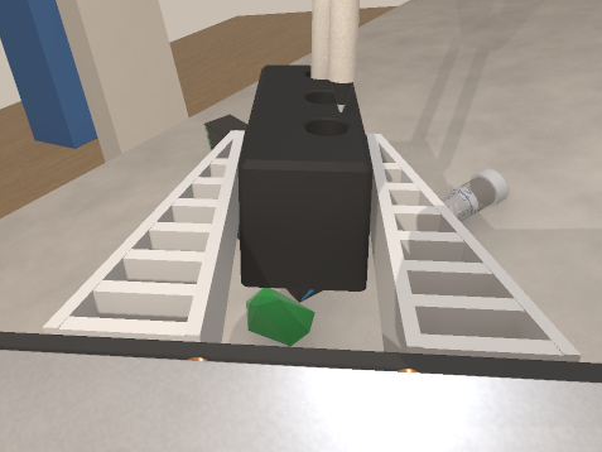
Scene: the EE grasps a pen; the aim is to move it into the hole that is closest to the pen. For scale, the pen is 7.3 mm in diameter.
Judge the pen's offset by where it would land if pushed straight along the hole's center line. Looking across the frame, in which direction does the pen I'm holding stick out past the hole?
To the right.

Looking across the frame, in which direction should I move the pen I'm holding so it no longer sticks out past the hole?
To the left.

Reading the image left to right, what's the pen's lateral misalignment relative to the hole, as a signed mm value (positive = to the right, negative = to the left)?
+3.6 mm

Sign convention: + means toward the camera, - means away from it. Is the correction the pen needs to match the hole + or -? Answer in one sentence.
The correction is +.
